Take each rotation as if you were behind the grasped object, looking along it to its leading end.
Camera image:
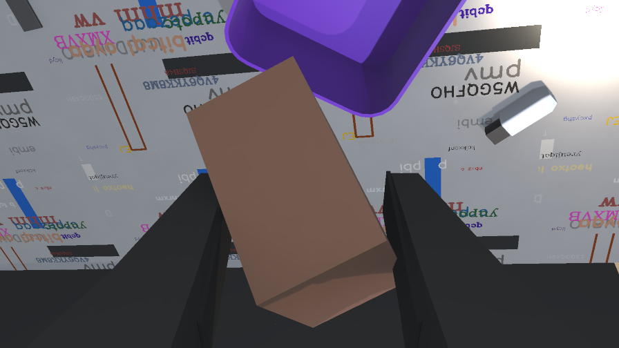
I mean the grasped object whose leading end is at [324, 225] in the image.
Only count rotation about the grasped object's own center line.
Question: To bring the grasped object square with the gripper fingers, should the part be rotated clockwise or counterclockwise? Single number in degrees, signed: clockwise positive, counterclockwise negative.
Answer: +23
